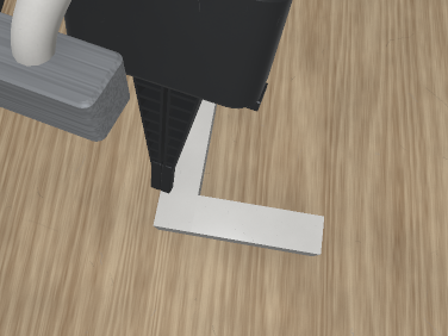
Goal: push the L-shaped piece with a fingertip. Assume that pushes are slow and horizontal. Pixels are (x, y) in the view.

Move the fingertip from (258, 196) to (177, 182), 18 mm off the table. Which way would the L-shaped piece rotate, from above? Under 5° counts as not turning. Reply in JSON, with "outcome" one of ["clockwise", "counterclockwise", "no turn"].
{"outcome": "no turn"}
